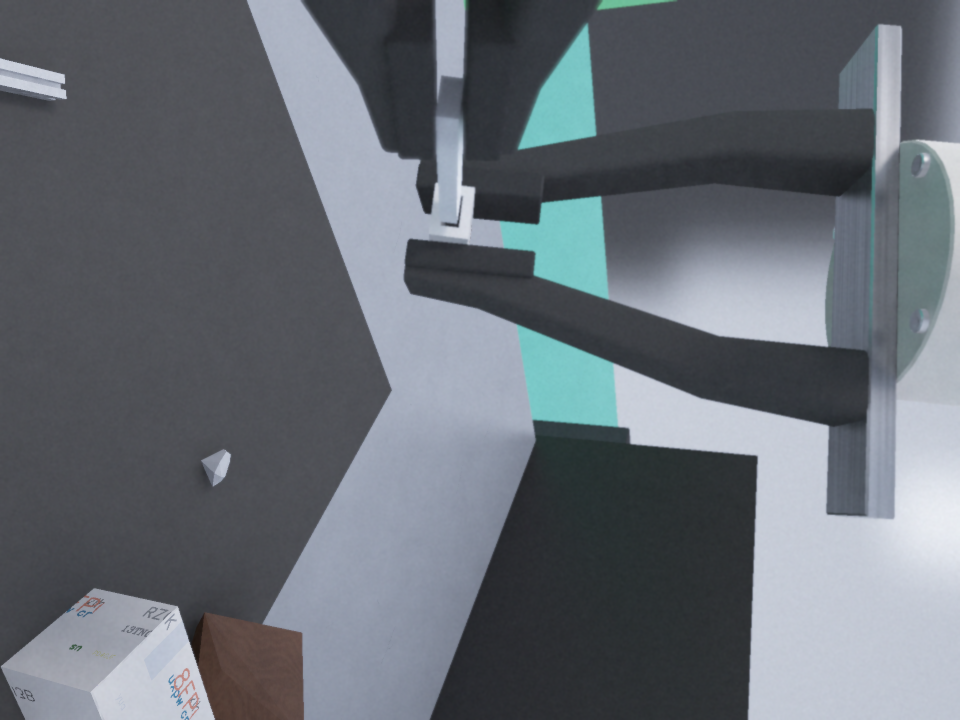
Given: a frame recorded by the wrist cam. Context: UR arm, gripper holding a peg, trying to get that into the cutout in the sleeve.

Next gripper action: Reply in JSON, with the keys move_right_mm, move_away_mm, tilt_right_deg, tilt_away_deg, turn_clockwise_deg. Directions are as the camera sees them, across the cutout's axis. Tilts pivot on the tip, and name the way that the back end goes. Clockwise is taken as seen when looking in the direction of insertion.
{"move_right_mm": 0.3, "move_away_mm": 0.2, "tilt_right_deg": 0, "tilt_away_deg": 0, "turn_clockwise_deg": 0}

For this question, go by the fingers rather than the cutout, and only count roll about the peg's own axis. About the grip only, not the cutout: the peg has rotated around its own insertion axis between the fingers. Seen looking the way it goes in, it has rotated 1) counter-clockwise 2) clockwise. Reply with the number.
2

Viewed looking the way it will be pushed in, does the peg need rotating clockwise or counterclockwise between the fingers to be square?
counterclockwise

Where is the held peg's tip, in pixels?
(450, 207)

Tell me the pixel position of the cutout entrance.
(451, 210)

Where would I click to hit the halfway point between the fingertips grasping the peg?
(450, 118)

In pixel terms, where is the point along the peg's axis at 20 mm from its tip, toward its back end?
(450, 166)

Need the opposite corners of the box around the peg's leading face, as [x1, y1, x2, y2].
[439, 190, 460, 223]

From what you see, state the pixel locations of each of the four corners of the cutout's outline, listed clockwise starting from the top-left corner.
(444, 193), (463, 195), (459, 228), (440, 225)

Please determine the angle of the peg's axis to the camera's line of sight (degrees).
22.5

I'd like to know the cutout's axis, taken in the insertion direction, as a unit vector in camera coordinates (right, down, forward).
[-0.04, 0.18, 0.98]

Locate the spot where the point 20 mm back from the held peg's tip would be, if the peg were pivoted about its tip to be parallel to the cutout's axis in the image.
(449, 167)

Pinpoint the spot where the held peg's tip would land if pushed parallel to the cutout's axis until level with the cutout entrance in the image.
(450, 211)

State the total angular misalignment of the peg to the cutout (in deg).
0.2
